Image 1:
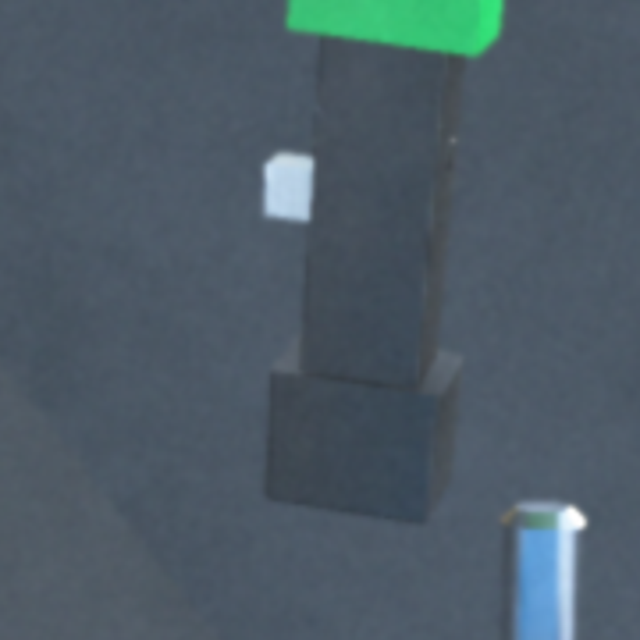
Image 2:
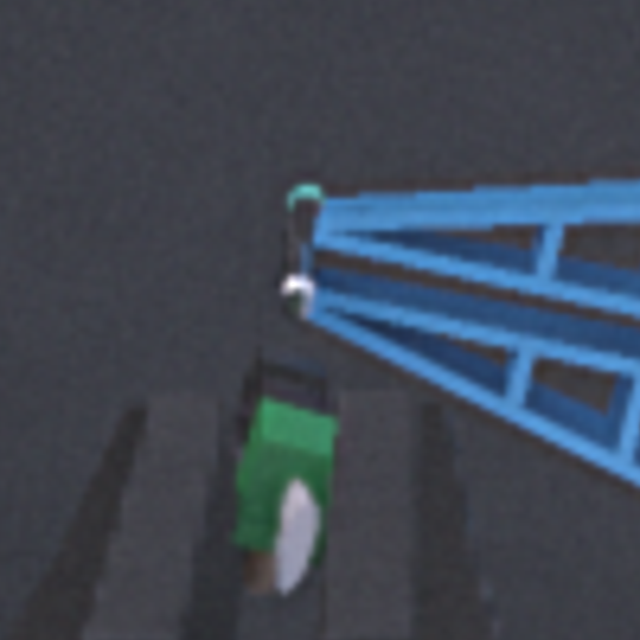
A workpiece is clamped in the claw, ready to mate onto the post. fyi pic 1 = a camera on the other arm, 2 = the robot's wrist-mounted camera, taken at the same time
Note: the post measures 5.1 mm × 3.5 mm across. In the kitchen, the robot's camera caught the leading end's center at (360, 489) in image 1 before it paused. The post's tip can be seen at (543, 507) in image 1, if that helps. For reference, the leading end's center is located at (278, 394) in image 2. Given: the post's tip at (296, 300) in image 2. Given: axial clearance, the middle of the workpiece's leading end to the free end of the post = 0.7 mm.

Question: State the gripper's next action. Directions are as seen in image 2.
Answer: Swing the workpiece's rear end 3° to the left and 5° away from the viewer, pivoting on its leading end. Twist it 6° anticlockwise, as seen from its rear end. Move the workpiece 0.8 mm to the right and 11.4 mm toward the viewer. Then push it straight on.
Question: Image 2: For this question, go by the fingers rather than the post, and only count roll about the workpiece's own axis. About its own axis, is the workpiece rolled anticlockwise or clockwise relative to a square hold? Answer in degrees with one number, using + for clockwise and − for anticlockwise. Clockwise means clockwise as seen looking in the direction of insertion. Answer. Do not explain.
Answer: 19
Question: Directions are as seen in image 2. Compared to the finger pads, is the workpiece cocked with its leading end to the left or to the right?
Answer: left
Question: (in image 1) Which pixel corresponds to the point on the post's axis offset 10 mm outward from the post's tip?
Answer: (548, 349)
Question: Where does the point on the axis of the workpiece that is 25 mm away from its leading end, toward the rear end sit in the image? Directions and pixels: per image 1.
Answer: (392, 75)
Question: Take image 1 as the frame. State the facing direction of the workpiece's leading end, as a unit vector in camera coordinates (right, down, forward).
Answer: [-0.12, 0.87, 0.47]
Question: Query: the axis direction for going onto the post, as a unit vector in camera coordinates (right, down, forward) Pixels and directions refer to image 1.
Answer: [-0.03, 0.90, 0.43]
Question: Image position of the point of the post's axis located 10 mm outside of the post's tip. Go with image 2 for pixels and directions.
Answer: (294, 323)
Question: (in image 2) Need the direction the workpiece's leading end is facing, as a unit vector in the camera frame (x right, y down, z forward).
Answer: [-0.09, -0.19, 0.98]
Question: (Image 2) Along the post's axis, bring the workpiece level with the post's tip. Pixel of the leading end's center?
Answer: (279, 392)
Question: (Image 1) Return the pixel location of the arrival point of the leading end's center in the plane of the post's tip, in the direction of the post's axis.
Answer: (360, 501)
